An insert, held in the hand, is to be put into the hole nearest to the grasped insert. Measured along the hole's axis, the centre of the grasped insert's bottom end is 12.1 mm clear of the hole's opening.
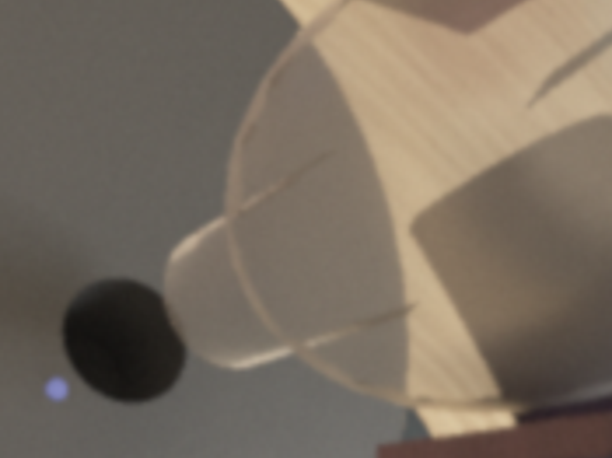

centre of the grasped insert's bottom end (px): (223, 299)
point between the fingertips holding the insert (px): (431, 217)
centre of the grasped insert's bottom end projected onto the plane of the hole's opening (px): (174, 338)
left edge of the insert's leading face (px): (163, 292)
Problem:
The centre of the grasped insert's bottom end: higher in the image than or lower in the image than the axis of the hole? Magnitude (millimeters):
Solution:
higher, 0.6 mm
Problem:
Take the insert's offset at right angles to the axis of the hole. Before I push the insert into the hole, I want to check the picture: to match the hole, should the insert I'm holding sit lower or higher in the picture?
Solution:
lower
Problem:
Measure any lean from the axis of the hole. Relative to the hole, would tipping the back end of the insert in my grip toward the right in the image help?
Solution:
No
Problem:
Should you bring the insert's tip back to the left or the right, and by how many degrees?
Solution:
The right, 3°
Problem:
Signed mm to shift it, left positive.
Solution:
5.5 mm
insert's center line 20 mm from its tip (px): (347, 242)
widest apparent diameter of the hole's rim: 134 px
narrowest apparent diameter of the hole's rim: 117 px
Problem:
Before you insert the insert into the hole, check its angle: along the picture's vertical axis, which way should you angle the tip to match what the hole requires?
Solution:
Down
